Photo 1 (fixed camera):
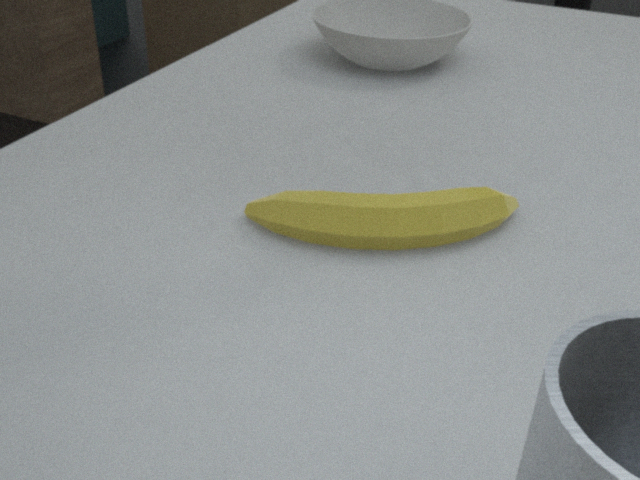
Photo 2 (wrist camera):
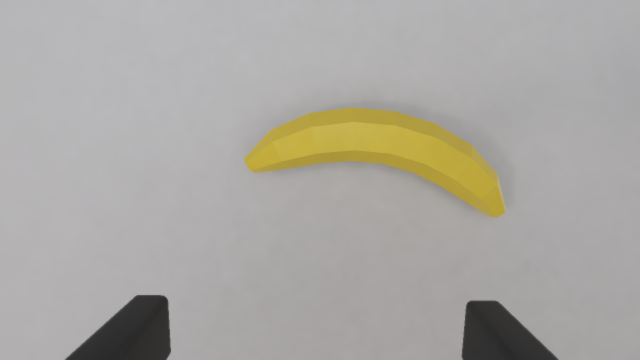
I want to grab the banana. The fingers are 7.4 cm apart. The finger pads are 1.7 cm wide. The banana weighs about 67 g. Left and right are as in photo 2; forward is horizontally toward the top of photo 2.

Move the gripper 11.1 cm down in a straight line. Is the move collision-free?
Yes.
